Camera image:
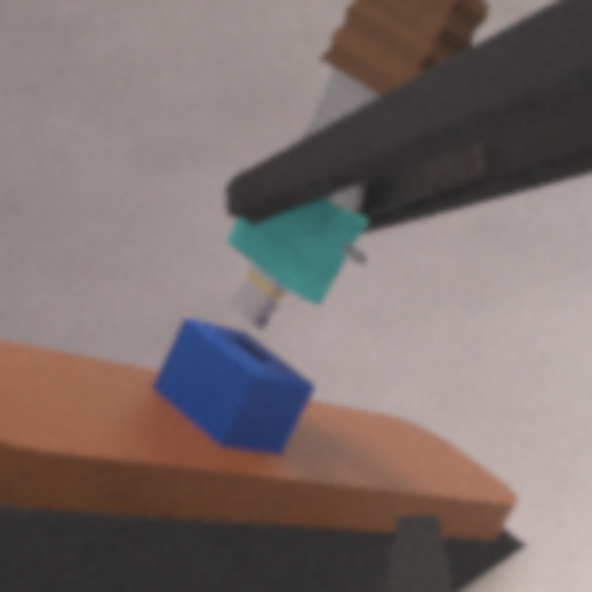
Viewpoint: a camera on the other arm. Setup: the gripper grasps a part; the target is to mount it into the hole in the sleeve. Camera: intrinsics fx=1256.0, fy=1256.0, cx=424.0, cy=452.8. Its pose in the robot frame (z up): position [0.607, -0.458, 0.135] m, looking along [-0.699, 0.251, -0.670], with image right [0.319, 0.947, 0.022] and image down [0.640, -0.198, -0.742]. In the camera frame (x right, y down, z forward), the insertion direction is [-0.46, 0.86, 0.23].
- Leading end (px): [246, 317]
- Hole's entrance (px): [251, 350]
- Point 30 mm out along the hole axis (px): [368, 110]
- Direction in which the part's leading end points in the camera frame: [-0.51, 0.83, 0.22]
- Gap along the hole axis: 0.0031 m
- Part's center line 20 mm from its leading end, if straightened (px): [323, 158]
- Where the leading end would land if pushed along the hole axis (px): [235, 341]
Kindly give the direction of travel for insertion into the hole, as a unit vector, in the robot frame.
[0.24, -0.55, -0.80]
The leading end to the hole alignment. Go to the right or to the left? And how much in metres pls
0.0020 m right
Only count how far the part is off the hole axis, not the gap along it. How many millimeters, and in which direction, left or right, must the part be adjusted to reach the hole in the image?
2.0 mm, right
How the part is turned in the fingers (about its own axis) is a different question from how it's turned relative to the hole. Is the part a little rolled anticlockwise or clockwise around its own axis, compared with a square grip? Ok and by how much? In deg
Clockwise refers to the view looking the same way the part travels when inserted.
Unclear from this view: somewhere between 19° clockwise and 13° anticlockwise. A closer look or another angle would help.
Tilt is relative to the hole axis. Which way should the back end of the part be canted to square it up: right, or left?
It should be canted left.
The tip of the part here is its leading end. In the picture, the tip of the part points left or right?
left
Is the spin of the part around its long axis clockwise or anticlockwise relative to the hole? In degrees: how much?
Can't tell exactly from this view: somewhere between 11° clockwise and 21° anticlockwise. A closer look or another angle would help.
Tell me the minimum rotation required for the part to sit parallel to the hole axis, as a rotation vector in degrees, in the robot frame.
[3, -1, 1]
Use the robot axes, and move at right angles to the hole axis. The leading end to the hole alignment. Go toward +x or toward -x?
+x
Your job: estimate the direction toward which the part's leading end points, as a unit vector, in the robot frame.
[0.22, -0.59, -0.78]
